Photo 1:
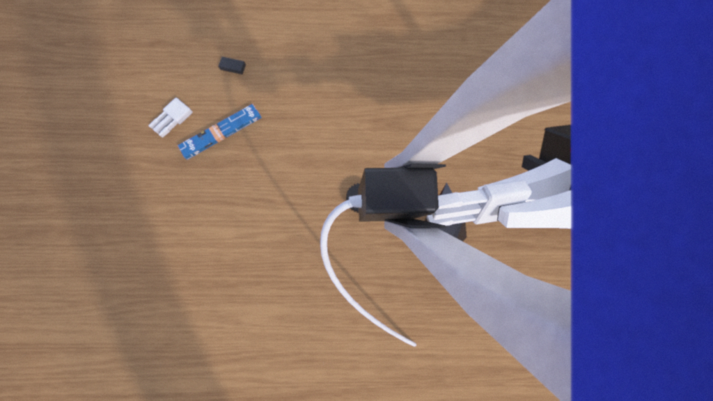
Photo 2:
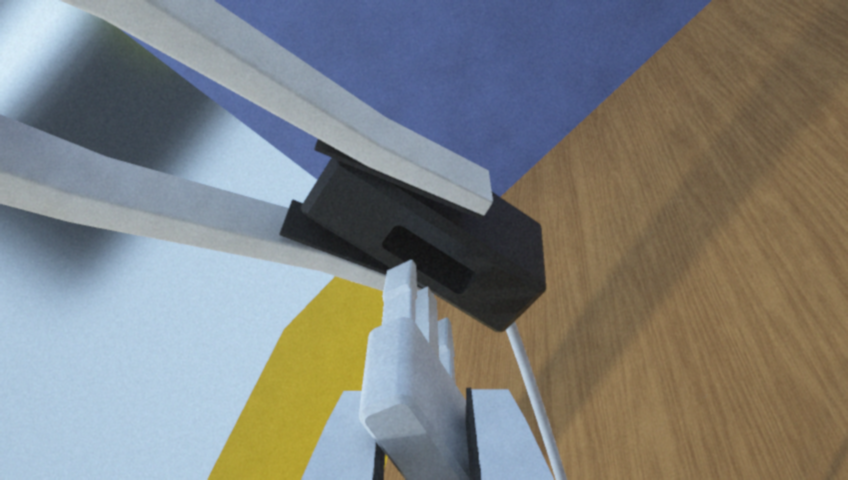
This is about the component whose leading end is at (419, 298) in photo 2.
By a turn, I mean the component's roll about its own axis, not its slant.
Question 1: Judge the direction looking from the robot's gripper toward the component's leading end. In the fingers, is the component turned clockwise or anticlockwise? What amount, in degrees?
Anticlockwise, 27.2 degrees

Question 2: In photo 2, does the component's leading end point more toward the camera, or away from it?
Away

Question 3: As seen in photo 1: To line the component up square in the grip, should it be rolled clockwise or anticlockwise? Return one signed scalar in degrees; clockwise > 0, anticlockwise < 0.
-27.2

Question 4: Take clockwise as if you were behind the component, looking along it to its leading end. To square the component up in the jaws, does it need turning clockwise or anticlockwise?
Clockwise
